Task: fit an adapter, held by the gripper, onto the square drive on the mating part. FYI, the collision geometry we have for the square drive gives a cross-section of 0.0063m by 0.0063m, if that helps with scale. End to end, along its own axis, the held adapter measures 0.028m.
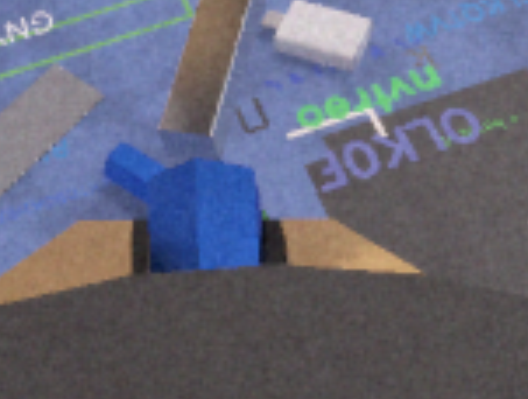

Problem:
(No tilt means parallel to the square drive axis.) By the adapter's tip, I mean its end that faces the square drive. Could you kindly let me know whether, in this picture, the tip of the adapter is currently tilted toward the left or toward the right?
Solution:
The tip is tilted toward the left.
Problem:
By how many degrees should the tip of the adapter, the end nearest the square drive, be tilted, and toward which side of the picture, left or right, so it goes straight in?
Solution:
16° to the right
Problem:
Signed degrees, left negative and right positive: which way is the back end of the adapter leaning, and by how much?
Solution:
+16°
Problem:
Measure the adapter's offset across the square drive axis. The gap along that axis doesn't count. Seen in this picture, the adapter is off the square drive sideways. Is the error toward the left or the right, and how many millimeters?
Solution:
Toward the right, 3 mm
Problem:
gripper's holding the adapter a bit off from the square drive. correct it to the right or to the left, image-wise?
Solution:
to the left
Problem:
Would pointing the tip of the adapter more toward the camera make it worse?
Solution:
No
